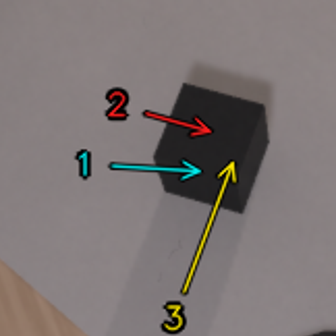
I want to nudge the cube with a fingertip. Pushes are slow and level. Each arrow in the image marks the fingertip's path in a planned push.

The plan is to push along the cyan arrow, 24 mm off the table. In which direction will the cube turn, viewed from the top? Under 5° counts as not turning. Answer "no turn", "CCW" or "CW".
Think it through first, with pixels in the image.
The push goes from (112, 166) to (199, 171).
In the image, it goes mostly right.
The center of mass is at (213, 149). Projected to the push's height, it's at (212, 142).
The push's line passes below the center of mass.
Pushing right, below the center of mass, turns it counterclockwise.
Answer: CCW
